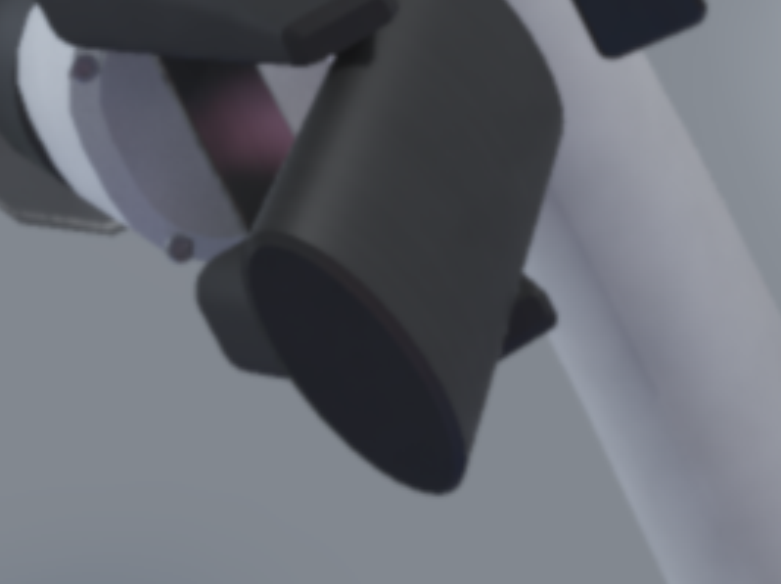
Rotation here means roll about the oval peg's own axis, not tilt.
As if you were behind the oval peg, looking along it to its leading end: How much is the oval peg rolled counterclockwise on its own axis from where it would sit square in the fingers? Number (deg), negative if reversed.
-7

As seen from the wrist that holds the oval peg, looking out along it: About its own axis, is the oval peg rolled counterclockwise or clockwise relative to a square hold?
clockwise

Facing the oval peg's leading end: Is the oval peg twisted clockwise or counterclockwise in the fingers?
counterclockwise

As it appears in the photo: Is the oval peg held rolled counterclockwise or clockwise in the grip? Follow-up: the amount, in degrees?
counterclockwise, 7 deg
